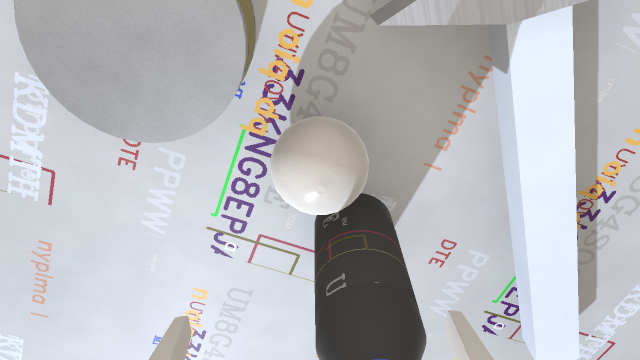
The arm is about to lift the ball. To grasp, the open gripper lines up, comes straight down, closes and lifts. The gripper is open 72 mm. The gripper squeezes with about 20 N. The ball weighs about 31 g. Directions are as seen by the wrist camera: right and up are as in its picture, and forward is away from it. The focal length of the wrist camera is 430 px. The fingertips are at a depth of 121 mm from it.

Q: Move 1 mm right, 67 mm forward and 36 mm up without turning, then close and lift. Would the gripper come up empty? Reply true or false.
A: true

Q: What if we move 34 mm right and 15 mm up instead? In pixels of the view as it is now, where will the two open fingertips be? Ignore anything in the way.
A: (311, 271) and (567, 266)

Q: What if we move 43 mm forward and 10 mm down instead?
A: (224, 312) and (413, 308)

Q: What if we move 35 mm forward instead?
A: (218, 292) and (418, 288)

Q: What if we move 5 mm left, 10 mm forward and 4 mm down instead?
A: (183, 327) and (419, 322)

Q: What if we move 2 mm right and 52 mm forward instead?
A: (234, 281) and (413, 277)

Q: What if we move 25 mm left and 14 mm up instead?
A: (100, 275) and (357, 270)
